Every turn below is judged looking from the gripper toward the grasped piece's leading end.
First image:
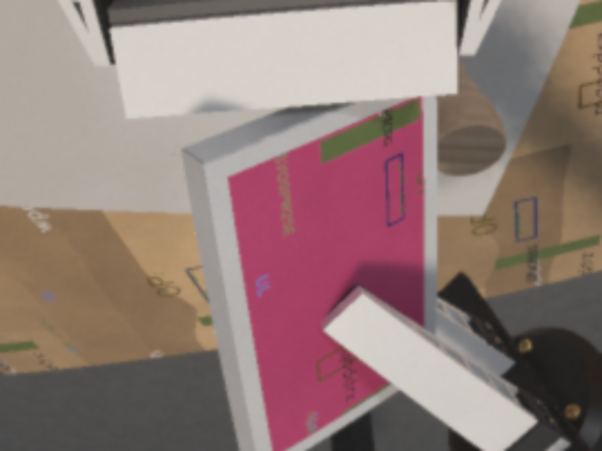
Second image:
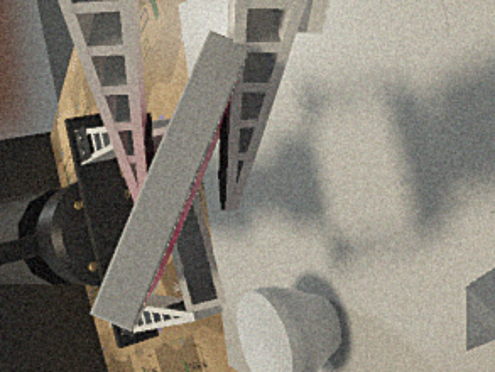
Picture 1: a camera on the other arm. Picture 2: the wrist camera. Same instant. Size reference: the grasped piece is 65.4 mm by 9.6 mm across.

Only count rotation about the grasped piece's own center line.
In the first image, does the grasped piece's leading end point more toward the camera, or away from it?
toward
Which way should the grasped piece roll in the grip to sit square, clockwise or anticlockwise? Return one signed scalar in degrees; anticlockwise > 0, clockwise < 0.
24
